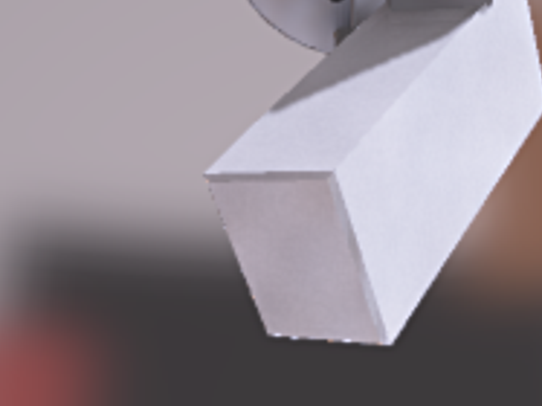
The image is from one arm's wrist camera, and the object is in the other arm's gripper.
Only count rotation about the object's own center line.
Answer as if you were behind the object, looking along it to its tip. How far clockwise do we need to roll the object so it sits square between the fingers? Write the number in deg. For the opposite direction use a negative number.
-16
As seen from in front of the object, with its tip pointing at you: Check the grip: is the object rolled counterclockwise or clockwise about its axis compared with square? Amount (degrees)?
Counterclockwise, 16°
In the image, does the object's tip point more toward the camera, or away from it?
Toward
